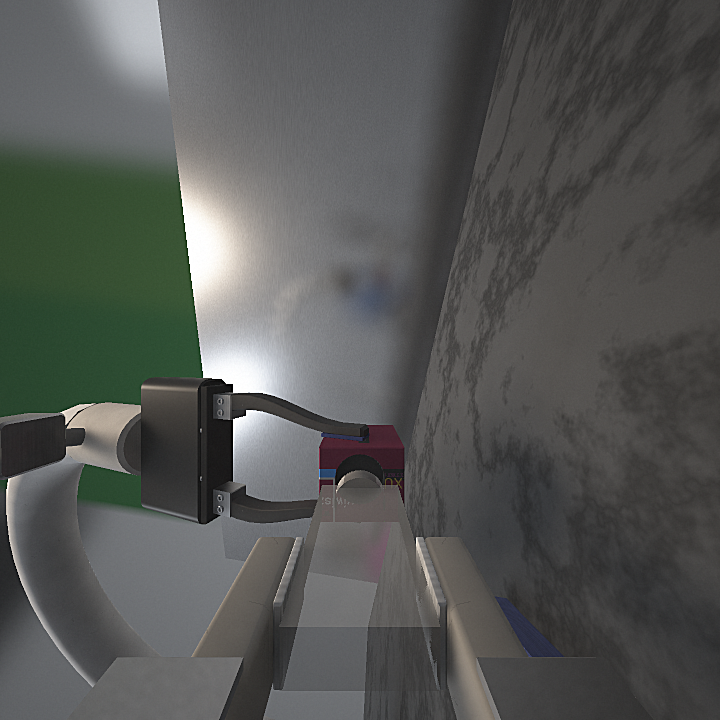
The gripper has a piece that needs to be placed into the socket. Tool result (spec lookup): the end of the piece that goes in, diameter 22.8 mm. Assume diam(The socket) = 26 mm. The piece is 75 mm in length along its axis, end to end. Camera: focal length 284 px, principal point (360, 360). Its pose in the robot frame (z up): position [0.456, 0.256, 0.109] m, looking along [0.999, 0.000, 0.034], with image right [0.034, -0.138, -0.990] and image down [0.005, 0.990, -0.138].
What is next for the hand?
It's lined up and straight, so push it straight in.
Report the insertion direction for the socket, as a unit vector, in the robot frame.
[1.00, 0.00, 0.03]
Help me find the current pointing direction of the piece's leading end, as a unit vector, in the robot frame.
[1.00, 0.00, 0.03]
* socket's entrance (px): (360, 479)
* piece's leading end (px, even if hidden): (360, 493)
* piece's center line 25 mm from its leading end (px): (360, 523)
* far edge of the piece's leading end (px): (360, 515)
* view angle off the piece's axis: 25°
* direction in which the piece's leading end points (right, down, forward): [0.00, 0.00, 1.00]
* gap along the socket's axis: 16 mm
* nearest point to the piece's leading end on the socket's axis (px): (360, 493)
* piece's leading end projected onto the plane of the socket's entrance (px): (360, 479)
